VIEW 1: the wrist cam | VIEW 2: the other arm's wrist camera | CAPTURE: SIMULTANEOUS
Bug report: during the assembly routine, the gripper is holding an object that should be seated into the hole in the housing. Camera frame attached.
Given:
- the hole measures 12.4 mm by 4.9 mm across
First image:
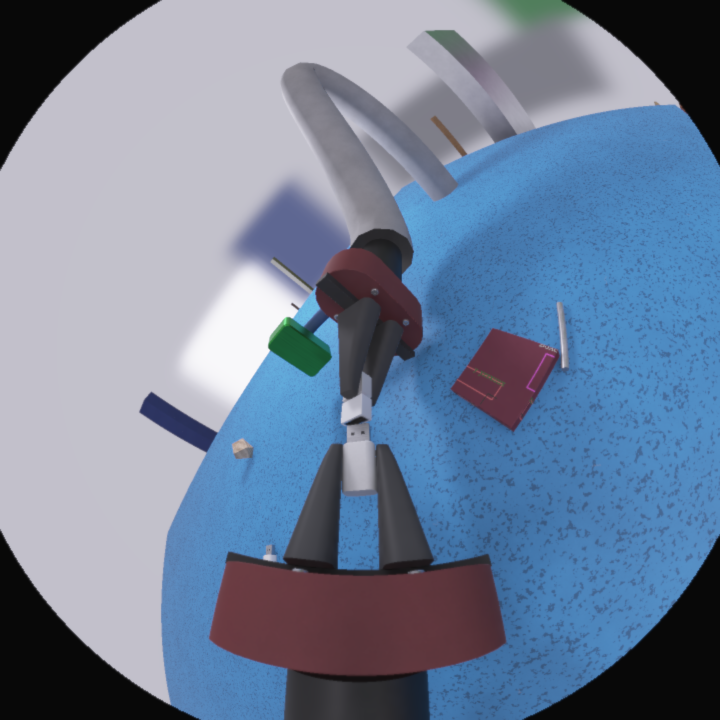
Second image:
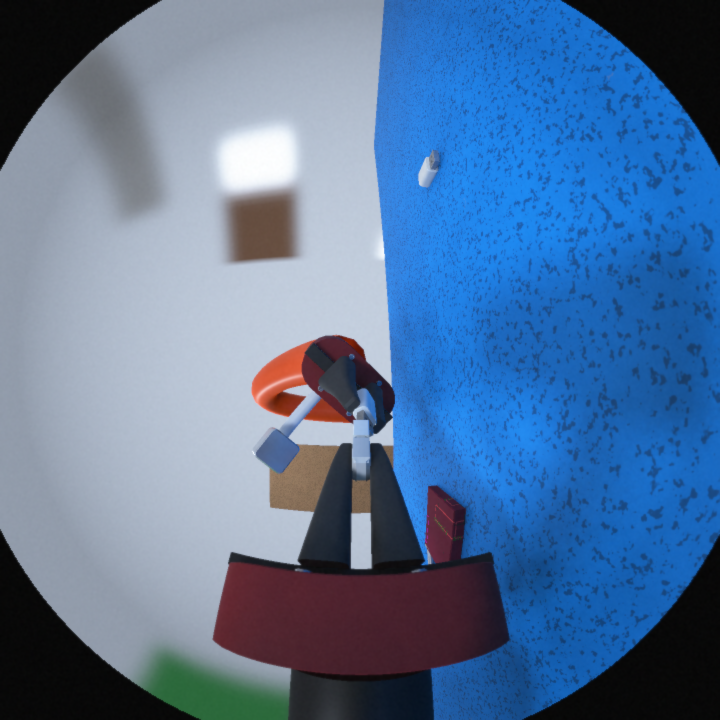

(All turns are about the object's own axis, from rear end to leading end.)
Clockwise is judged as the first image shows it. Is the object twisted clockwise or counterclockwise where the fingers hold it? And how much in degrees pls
Counterclockwise, 14°
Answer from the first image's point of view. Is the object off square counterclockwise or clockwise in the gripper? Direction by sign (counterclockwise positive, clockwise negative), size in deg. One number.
14
